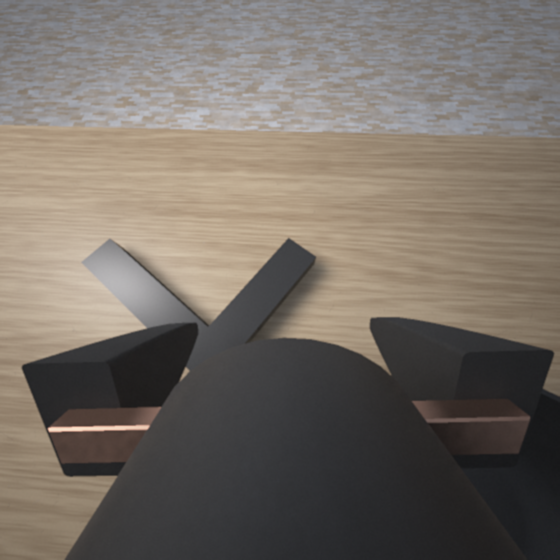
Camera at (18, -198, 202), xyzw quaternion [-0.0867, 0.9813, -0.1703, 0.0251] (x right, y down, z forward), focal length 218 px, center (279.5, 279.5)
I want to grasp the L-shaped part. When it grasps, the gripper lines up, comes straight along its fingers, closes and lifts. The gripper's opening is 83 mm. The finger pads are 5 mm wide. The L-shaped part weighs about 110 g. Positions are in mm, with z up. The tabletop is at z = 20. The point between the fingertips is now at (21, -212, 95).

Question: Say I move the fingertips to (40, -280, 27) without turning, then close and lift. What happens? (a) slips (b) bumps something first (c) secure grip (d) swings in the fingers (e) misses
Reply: d

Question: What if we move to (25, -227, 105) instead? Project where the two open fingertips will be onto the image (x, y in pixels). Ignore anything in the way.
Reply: (193, 291) and (370, 286)

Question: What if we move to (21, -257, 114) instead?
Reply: (211, 228) and (388, 222)

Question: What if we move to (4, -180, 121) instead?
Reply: (189, 427) and (451, 420)
